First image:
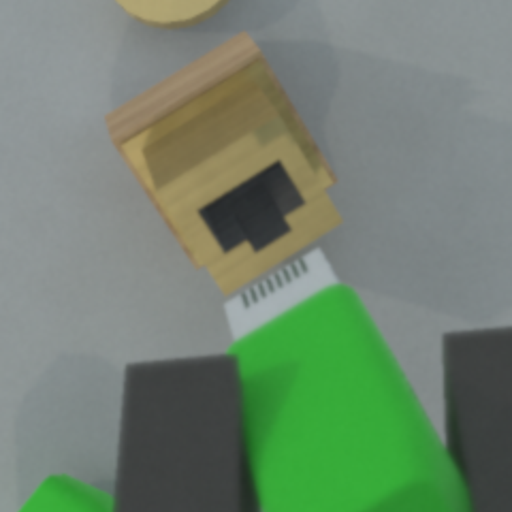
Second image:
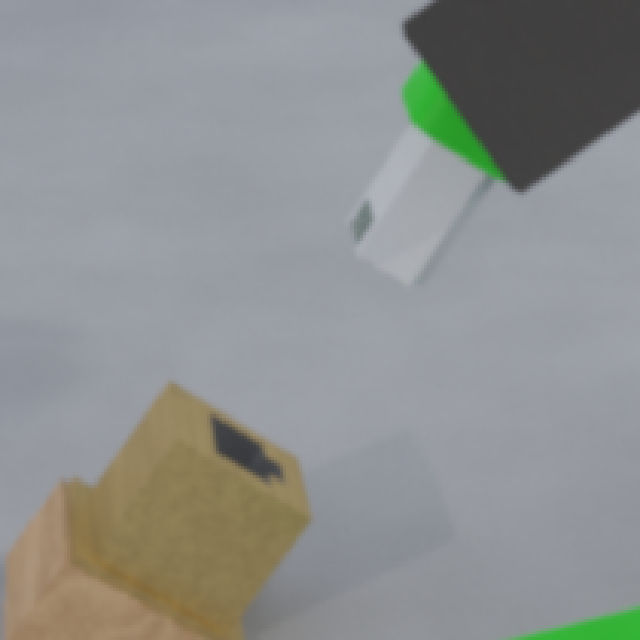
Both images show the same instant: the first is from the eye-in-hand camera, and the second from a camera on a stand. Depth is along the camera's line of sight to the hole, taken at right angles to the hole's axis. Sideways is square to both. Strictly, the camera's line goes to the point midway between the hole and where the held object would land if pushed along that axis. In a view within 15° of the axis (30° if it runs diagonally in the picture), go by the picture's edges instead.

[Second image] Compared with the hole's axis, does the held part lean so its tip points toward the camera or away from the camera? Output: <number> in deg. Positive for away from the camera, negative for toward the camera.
2.6
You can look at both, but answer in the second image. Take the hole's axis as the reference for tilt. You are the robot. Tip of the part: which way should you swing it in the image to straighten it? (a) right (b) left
b
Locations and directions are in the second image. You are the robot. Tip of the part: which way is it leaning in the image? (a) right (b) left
a
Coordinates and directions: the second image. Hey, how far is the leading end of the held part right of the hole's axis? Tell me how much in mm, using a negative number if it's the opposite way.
-0.3
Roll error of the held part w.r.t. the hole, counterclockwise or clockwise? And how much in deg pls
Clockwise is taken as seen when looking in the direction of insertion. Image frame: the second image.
clockwise, 0.5 degrees
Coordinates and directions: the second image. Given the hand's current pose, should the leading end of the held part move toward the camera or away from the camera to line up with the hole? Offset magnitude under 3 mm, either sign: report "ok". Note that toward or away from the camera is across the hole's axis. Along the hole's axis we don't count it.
ok
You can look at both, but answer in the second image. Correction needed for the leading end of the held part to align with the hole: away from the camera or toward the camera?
away
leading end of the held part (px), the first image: [286, 299]
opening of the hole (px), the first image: [252, 206]
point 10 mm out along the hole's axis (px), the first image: [268, 237]
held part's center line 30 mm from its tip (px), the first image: [344, 444]
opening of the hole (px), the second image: [240, 448]
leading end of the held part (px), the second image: [377, 254]
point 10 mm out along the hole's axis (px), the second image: [292, 377]
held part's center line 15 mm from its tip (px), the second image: [453, 139]
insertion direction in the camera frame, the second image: [-0.60, 0.77, 0.21]
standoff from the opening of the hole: 26.8 mm
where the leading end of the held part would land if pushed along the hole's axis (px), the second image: [235, 449]
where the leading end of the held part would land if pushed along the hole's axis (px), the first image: [240, 208]
